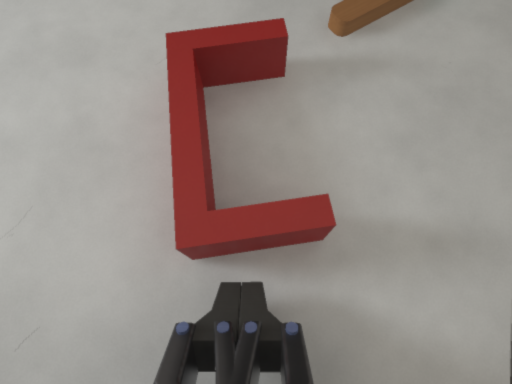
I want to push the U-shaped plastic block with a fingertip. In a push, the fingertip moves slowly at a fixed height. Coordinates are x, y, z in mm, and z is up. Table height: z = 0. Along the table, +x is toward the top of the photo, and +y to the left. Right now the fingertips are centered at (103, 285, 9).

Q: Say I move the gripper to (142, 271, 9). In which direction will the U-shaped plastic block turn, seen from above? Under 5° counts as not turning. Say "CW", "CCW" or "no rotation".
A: CCW

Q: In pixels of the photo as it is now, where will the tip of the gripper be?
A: (270, 216)

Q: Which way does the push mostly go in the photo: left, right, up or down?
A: up

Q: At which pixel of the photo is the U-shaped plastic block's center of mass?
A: (220, 135)

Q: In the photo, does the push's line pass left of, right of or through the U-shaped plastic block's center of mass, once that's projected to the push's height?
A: Right of it
